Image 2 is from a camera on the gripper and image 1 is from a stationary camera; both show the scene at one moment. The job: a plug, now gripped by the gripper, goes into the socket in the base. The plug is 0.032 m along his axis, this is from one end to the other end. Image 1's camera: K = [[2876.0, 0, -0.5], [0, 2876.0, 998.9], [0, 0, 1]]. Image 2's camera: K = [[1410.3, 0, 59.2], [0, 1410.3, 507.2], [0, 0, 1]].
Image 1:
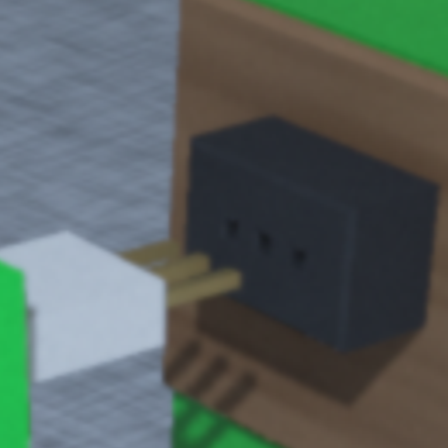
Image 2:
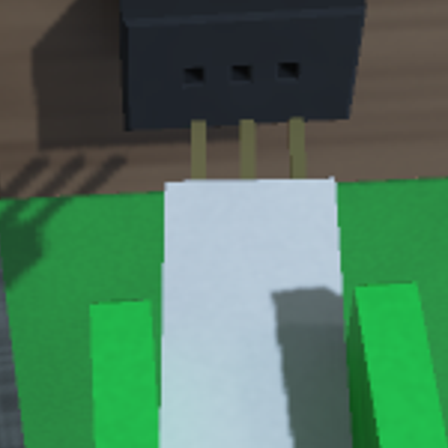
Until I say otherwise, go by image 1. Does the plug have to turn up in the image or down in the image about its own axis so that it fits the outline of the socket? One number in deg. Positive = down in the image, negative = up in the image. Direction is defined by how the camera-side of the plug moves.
2
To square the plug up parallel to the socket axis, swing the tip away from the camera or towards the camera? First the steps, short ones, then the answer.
Tip at (204, 262)
10 mm back along its center line: (86, 295)
If it were straight, that would be at (92, 295)
The difference has a component of 6.4 px away from the camera
At about 8.63 px/mm, that's 6.4 / 8.63 = 0.7 mm
Its tail end leans asin(0.7 / 10) = 4° that way, so its tip points towards the camera
So: away
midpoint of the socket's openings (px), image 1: (262, 245)
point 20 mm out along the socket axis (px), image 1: (39, 310)
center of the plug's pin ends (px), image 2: (246, 125)
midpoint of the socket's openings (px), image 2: (240, 75)
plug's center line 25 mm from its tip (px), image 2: (252, 406)
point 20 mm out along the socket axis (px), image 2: (266, 276)
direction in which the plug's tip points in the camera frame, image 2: [0.05, -0.85, 0.52]
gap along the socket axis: 5.4 mm
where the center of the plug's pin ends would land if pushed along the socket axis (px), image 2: (240, 75)
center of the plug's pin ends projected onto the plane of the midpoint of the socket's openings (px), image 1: (262, 245)
